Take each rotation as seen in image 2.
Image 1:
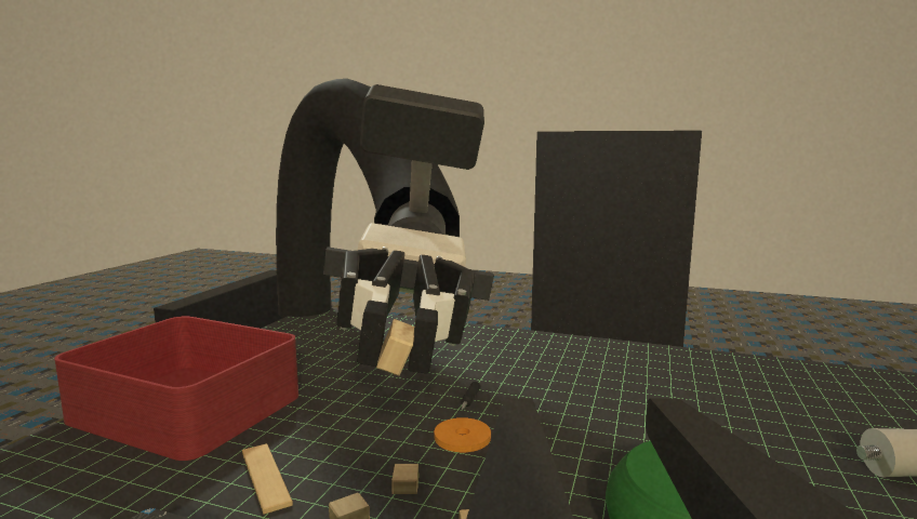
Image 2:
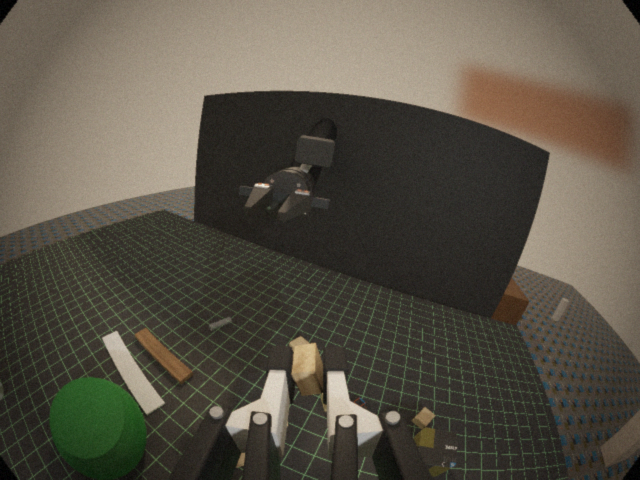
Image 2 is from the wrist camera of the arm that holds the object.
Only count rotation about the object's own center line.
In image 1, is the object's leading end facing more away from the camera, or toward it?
toward

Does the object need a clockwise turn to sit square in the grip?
yes

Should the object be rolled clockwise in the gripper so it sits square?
yes
